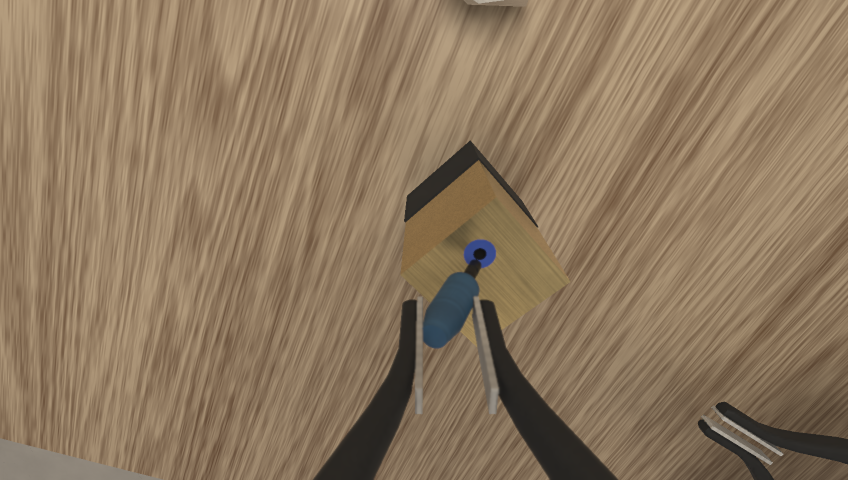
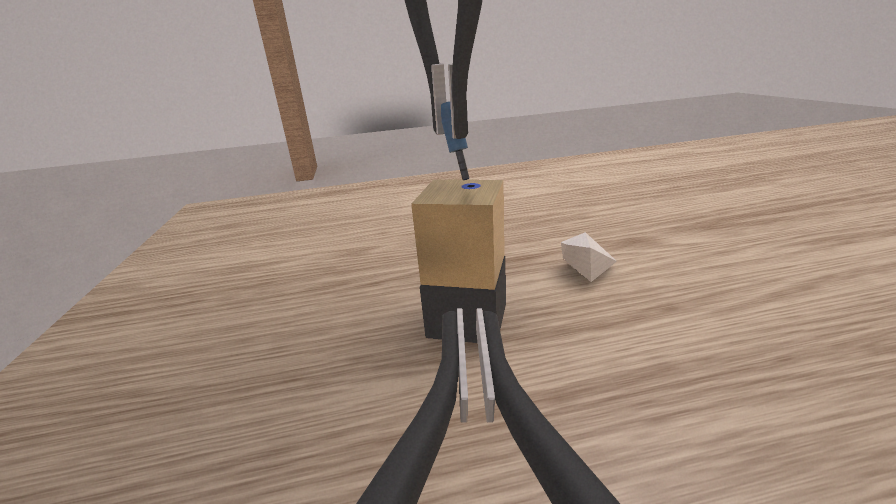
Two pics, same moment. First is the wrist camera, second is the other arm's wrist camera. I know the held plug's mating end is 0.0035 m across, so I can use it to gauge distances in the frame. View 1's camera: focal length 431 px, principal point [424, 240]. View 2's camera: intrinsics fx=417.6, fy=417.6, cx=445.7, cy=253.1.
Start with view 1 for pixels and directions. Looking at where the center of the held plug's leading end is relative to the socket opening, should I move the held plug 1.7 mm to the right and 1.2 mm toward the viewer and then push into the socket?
No. Tilt the held plug's rear end 20° to the right and 6° away from the viewer, pivoting on its tip. Then make that move, and guide it straight in.
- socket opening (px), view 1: [479, 254]
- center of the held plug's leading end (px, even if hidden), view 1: [476, 264]
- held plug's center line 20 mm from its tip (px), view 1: [455, 299]
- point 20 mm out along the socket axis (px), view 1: [489, 290]
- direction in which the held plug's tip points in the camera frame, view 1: [0.35, -0.38, 0.86]
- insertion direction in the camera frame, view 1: [0.00, -0.41, 0.91]
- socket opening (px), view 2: [471, 186]
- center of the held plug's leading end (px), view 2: [466, 179]
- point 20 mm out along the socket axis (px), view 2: [468, 143]
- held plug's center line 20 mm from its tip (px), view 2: [455, 137]
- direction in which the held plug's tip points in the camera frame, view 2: [0.25, 0.96, 0.14]
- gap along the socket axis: 3.1 mm
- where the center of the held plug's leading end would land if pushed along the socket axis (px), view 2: [466, 186]
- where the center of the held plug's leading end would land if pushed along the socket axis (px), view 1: [474, 259]
